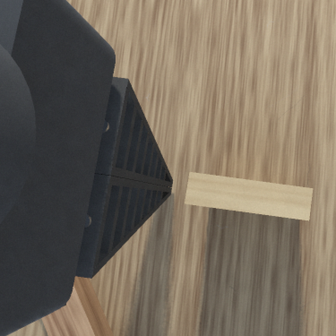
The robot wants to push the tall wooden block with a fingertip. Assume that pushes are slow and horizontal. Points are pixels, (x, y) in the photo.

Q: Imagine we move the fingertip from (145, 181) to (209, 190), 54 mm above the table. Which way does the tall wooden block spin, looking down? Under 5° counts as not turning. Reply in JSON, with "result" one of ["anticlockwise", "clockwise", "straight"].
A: {"result": "straight"}
